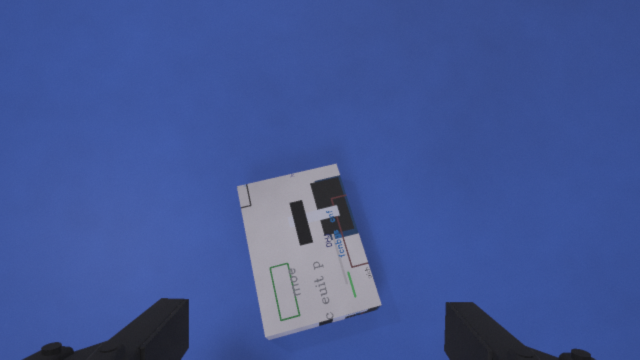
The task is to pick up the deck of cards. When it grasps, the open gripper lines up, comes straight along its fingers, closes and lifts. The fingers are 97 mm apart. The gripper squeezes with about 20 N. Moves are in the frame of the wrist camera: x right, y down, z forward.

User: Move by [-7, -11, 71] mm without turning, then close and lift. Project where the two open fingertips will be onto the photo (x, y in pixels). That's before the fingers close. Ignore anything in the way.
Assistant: [219, 257] and [393, 260]

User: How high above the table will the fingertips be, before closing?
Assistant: 12 mm

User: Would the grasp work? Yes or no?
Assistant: Yes

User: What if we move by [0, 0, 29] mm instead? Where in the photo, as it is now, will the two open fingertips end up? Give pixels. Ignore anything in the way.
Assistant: [210, 299] and [424, 302]

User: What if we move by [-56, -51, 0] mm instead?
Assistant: [42, 188] and [297, 192]

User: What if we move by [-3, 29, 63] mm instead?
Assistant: [223, 334] and [402, 336]

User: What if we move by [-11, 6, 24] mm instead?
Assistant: [182, 317] and [403, 320]
